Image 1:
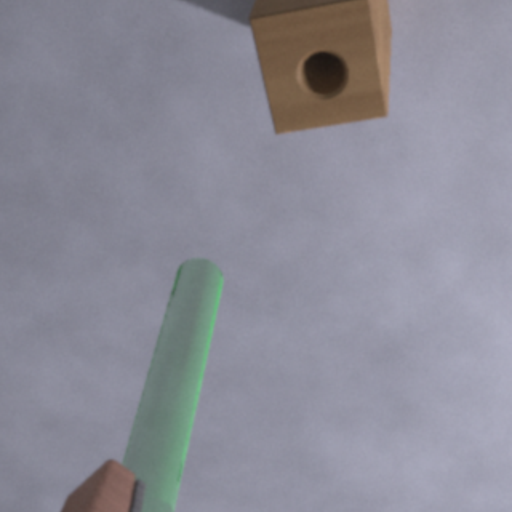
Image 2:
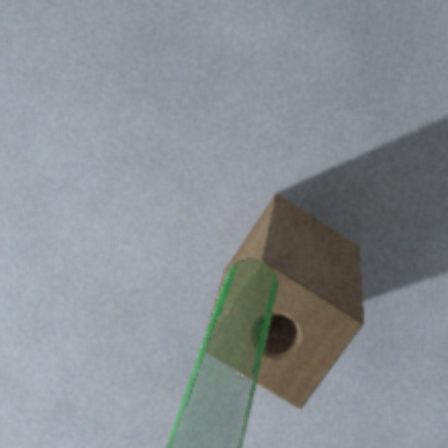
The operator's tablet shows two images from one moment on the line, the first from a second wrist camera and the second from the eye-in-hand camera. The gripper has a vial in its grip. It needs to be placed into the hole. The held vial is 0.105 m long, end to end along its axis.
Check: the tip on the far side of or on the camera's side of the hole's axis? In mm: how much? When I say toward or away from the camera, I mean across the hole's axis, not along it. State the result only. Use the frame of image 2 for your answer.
33.7 mm to the camera's side
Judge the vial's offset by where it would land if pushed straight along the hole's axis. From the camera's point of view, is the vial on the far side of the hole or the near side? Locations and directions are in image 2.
The near side
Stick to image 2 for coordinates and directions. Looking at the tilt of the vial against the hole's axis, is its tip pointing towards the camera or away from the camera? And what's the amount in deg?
2° towards
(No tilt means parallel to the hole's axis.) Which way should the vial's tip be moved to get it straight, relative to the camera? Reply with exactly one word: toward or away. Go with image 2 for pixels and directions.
away
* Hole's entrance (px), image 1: (322, 74)
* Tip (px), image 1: (200, 275)
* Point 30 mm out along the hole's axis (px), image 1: (313, 124)
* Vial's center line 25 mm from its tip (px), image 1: (183, 342)
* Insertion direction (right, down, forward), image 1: [0.12, -0.63, 0.77]
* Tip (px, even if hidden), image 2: (251, 282)
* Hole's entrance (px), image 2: (276, 335)
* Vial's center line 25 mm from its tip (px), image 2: (238, 330)
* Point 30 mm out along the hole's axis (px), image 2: (269, 383)
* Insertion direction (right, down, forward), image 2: [0.01, -0.35, 0.94]
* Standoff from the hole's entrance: 56.7 mm
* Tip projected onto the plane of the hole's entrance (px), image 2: (268, 207)
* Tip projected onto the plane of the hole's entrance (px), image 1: (236, 162)
